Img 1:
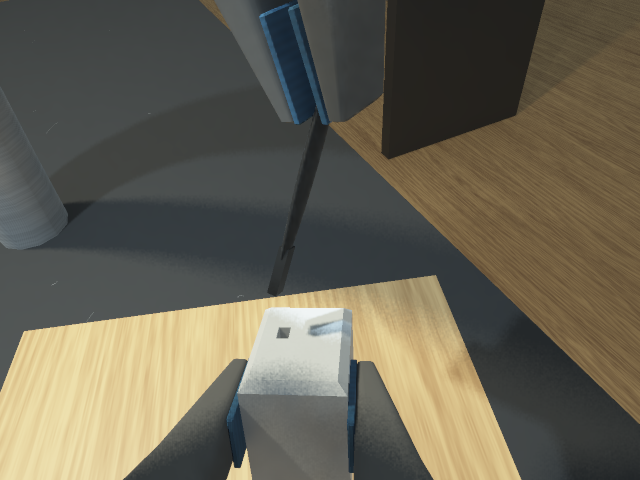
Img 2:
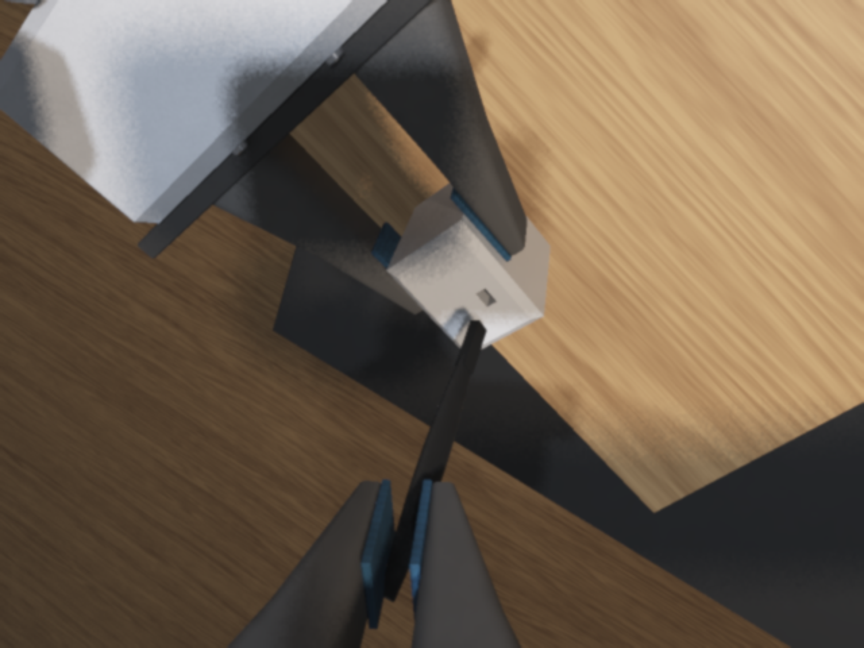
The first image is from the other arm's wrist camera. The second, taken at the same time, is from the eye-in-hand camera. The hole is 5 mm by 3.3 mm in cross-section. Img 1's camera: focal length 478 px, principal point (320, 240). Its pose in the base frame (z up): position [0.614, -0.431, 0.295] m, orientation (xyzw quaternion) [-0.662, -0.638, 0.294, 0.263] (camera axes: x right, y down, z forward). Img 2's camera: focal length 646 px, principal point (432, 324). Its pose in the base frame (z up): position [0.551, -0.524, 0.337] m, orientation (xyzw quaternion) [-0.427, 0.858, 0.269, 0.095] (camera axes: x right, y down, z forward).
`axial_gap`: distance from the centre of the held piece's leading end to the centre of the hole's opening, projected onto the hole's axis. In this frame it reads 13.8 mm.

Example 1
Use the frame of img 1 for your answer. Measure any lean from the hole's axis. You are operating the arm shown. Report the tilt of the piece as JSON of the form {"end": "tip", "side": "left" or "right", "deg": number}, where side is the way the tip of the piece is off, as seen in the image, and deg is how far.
{"end": "tip", "side": "left", "deg": 19.4}
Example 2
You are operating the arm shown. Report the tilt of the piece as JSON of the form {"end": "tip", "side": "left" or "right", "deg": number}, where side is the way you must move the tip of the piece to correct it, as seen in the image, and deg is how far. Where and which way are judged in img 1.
{"end": "tip", "side": "right", "deg": 19.4}
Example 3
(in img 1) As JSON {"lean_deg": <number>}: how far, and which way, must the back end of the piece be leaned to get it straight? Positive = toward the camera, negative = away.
{"lean_deg": 4.9}
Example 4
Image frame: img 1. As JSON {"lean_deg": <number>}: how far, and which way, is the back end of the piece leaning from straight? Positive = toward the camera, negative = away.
{"lean_deg": -4.9}
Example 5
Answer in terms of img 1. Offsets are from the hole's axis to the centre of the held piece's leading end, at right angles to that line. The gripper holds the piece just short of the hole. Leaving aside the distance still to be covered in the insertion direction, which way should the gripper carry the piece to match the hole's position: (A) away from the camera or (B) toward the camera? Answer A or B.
A
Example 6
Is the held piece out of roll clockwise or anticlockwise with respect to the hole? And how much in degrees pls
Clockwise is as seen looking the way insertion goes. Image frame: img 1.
clockwise, 15.3°
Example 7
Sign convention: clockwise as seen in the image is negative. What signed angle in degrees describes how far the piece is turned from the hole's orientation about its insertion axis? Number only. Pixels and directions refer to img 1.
-15.3
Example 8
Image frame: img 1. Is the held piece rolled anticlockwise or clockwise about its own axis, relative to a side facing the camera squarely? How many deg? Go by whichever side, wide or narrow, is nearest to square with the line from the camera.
clockwise, 18.3°
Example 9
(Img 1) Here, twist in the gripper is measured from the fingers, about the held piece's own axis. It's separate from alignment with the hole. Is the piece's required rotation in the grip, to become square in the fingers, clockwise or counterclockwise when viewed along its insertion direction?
Clockwise
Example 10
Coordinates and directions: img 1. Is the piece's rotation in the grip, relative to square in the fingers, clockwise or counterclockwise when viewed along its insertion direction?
Counterclockwise
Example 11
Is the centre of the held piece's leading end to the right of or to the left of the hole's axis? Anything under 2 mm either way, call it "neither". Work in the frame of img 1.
neither
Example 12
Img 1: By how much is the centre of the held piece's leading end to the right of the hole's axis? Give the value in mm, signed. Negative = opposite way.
-1.1
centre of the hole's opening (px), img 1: (283, 332)
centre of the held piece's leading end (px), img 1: (275, 292)
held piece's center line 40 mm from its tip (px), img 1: (315, 142)
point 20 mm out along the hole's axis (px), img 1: (276, 269)
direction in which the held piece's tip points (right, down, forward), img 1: [-0.27, 0.91, 0.31]
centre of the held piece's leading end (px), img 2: (478, 325)
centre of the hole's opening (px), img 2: (486, 298)
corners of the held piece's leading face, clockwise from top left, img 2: (470, 319), (479, 319), (487, 330), (478, 330)
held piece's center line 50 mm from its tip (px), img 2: (413, 520)
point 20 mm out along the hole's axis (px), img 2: (475, 345)
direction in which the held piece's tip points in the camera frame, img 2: [0.31, -0.80, 0.52]
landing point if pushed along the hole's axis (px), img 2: (485, 293)
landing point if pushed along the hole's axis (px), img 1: (279, 335)
